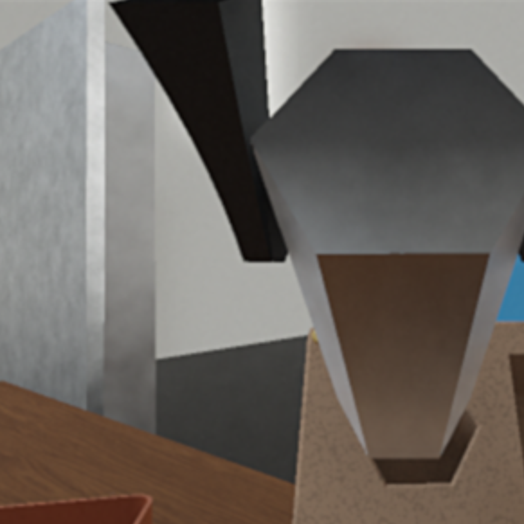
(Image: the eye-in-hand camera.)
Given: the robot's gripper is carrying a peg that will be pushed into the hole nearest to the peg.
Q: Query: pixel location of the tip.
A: (403, 397)
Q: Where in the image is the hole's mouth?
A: (417, 427)
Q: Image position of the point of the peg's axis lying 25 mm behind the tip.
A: (403, 370)
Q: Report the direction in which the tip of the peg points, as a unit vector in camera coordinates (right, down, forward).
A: [0.00, 0.53, 0.85]
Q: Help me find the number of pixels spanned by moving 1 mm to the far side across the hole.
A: 3.0
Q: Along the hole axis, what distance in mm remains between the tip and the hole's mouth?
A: 23 mm
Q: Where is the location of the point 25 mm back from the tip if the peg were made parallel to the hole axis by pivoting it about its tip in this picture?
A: (404, 365)
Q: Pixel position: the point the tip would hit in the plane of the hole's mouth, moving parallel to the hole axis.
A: (403, 421)
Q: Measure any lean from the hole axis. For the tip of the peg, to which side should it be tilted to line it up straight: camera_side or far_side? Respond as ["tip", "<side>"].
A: ["tip", "camera_side"]
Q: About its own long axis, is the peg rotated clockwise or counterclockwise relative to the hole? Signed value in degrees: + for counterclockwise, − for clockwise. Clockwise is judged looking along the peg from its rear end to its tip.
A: -1
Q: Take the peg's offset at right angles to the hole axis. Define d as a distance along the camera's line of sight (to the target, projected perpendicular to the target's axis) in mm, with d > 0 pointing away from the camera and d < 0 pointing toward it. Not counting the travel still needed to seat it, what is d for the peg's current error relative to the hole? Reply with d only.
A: 2
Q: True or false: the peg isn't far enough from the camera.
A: False
